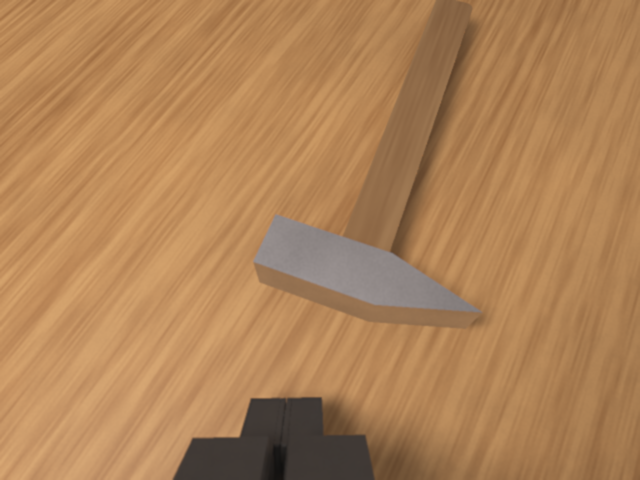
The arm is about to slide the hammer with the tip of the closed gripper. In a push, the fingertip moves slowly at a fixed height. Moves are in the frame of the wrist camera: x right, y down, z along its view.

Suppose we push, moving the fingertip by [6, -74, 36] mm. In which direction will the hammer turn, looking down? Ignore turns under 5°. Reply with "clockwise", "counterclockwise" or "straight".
clockwise

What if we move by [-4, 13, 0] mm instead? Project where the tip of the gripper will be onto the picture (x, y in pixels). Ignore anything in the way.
[275, 468]

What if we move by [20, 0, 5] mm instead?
[346, 424]

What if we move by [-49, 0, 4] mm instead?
[144, 424]

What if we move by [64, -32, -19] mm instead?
[497, 348]
